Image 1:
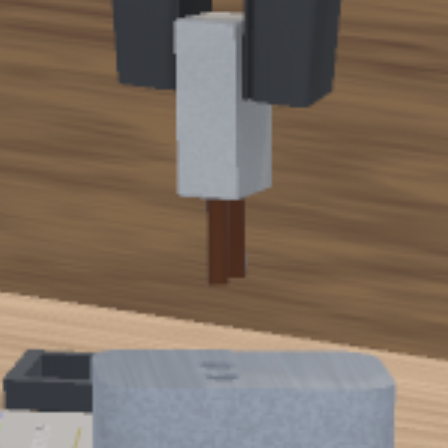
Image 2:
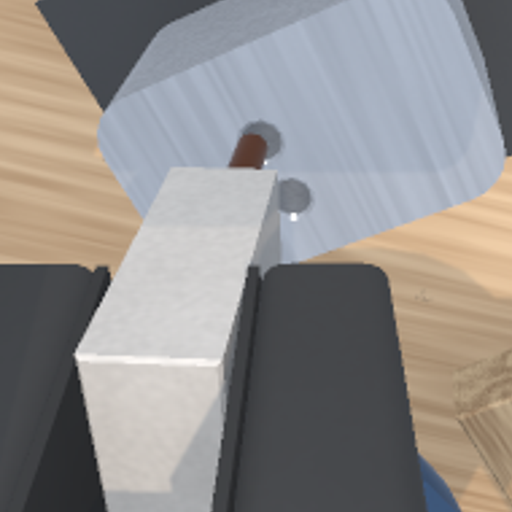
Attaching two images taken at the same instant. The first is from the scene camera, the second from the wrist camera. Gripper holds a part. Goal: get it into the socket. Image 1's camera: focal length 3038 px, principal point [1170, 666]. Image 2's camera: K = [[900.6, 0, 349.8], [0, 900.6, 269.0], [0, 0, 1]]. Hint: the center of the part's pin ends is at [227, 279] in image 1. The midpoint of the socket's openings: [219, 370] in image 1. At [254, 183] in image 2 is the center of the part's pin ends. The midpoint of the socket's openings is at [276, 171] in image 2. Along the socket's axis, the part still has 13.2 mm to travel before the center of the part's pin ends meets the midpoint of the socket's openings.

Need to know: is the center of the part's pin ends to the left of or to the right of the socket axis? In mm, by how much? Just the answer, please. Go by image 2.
Left, 2.0 mm

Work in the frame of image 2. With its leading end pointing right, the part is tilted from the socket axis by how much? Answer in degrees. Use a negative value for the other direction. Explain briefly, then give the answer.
Leading end at [254, 183]
30 mm back along its center line: [194, 366]
If it were straight, that would be at [202, 372]
The difference has a component of 9.4 px left
At about 13.58 px/mm, that's 9.4 / 13.58 = 0.7 mm
Its tail end leans asin(0.7 / 30) = 1° that way, so its leading end points right
So: 1

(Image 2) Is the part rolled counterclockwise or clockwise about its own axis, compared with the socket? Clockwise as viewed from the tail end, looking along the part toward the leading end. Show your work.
Across its leading end, its midline runs from [240, 183] to [269, 184]
Matched to the socket, that would run from [241, 188] to [267, 178]
So it's rolled about 24° clockwise
So: Clockwise

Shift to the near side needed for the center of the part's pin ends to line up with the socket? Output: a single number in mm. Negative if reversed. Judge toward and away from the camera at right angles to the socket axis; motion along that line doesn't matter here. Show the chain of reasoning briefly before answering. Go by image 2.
Image 2: leading end at [254, 183], socket at [276, 171]
Image 1: leading end at [227, 279], socket at [219, 370]
Let g be the gap along the axis, d the offset away from image 2's camera, and s the offset to the right in image 2
s ≈ -2.0 mm
In image 2 it looks 1.7 mm out along the axis: 0.47 g + 0.88 d + 0.02 s = 1.7
In image 1 it looks 14.1 mm out along the axis: 0.98 g - 0.18 d - 0.12 s = 14.1
Solving: g = 13.2 mm, d = -5.1 mm
So: -5.1

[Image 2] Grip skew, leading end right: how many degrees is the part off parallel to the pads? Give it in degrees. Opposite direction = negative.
3
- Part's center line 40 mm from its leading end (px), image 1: [223, 17]
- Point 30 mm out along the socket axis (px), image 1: [219, 176]
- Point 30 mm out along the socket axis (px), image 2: [240, 324]
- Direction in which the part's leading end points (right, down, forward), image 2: [0.06, -0.53, 0.84]
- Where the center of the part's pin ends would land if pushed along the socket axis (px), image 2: [269, 129]
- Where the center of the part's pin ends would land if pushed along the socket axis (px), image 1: [227, 363]

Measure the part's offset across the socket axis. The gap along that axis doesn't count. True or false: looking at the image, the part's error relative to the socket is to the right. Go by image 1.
True

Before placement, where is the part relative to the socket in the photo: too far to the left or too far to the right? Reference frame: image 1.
It's too far to the right.
